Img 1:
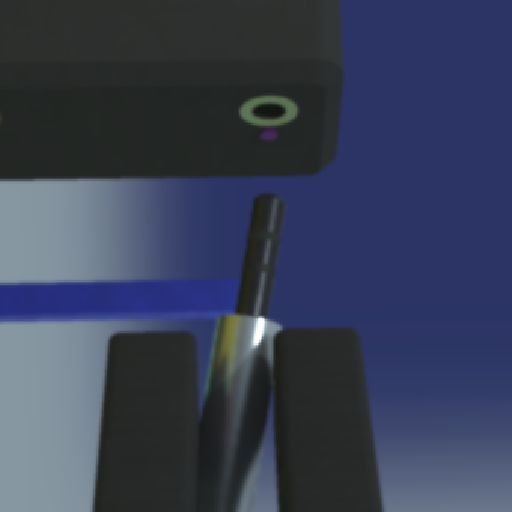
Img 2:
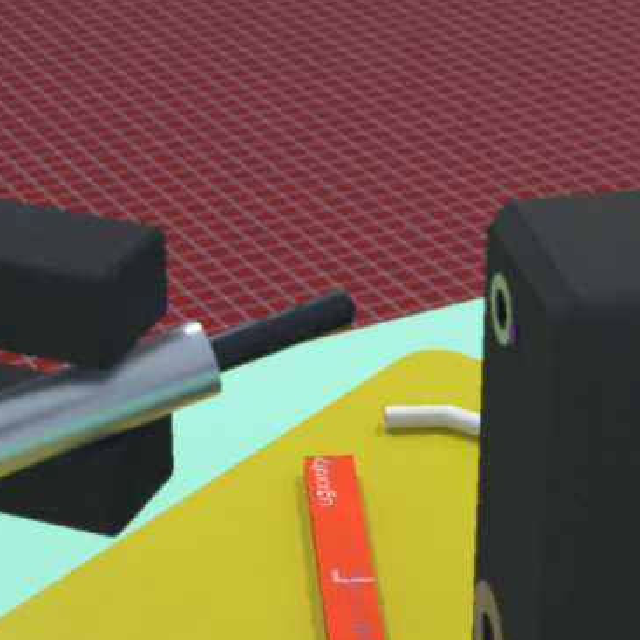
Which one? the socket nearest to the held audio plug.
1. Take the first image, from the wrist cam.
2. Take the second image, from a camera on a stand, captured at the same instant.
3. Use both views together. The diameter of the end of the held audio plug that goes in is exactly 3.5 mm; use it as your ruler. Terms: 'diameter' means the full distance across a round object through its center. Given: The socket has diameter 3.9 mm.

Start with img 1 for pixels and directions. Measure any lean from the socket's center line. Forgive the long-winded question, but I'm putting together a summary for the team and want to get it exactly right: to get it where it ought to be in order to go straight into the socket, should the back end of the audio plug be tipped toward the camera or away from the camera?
Toward
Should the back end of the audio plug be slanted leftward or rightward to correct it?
It should be slanted rightward.
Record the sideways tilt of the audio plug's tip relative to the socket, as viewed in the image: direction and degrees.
Right, 11°
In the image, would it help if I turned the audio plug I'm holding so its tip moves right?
No
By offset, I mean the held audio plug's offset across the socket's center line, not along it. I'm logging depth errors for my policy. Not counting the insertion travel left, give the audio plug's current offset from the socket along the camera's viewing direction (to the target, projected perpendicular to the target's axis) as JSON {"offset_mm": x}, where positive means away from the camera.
{"offset_mm": -4}
